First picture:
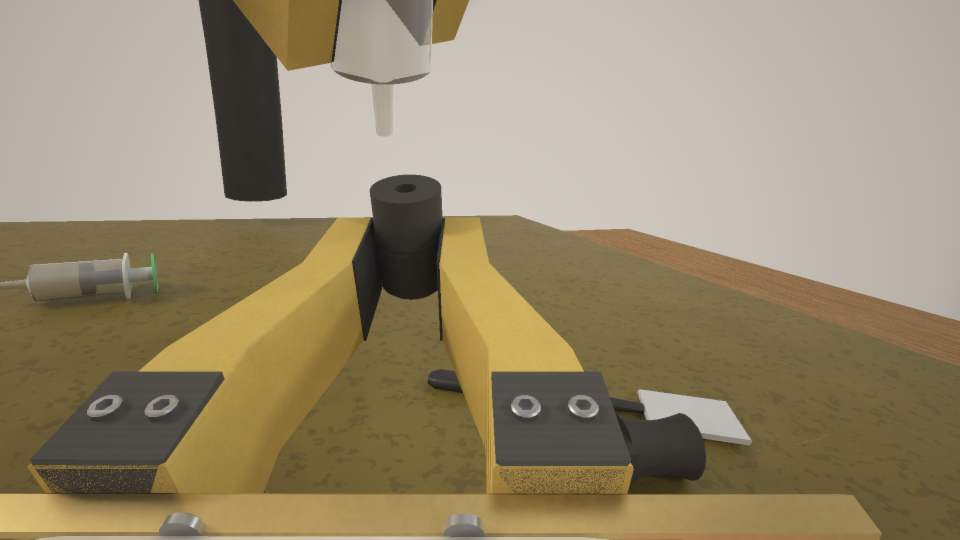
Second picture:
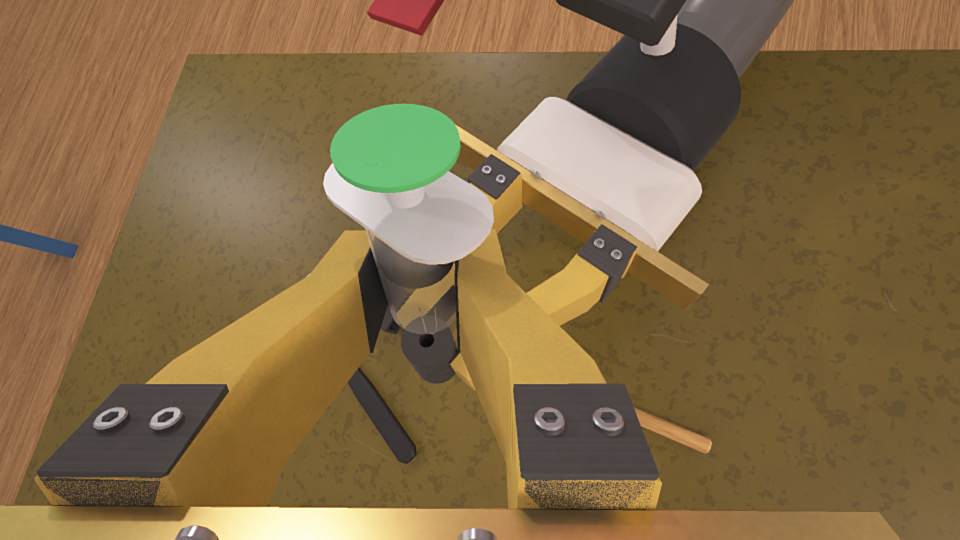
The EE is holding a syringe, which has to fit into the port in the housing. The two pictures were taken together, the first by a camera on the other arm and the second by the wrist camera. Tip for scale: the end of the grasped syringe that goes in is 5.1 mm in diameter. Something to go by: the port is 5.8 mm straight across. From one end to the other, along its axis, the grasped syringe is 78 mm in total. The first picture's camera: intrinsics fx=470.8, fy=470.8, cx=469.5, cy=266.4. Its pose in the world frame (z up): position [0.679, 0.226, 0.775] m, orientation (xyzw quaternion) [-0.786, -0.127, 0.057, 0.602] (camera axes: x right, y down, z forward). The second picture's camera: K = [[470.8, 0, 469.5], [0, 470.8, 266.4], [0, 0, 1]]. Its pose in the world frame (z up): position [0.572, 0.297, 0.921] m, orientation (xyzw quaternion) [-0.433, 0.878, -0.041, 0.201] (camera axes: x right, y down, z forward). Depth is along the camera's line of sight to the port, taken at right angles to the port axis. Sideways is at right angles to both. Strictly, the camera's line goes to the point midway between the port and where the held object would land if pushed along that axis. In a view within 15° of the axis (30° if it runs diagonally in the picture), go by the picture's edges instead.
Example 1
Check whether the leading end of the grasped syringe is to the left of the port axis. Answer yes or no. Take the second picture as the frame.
no

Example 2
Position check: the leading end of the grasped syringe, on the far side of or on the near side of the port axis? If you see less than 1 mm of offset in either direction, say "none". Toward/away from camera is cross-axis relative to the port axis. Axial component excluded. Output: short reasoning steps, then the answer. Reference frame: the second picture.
The second picture: leading end at [431, 328], port at [426, 339]
The first picture: leading end at [384, 132], port at [405, 188]
Let g be the gap along the axis, d the offset away from the second picture's camera, and s the offset to the right in the second picture
s ≈ 3.2 mm
In the second picture it looks 2.6 mm out along the axis: 0.34 g + 0.94 d - 0.03 s = 2.6
In the first picture it looks 13.9 mm out along the axis: 0.92 g - 0.2 d - 0.34 s = 13.9
Solving: g = 15.7 mm, d = -2.8 mm
Final answer: near side

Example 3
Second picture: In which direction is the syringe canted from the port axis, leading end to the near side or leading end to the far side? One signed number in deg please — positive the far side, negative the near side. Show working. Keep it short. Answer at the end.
If it were straight, the syringe would be seen about 21° from end-on
It's seen about 30° from end-on
Its rear end leans 30 - 21 = 9° to the far side, so its leading end points to the near side
Final answer: -9

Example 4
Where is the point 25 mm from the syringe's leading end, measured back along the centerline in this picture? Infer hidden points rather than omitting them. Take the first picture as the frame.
[379, 24]

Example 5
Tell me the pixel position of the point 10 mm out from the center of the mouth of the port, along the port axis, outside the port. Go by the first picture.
[402, 152]

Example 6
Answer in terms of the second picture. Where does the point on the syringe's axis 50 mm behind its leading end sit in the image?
[412, 231]

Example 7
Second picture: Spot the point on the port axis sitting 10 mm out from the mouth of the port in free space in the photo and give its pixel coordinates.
[422, 331]

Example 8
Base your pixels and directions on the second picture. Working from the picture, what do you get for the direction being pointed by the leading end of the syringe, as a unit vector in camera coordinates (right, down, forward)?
[0.03, 0.60, 0.80]

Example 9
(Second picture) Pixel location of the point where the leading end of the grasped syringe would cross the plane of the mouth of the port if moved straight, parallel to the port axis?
[437, 342]

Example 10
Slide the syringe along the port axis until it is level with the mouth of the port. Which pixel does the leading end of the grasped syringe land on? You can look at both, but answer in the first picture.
[390, 191]
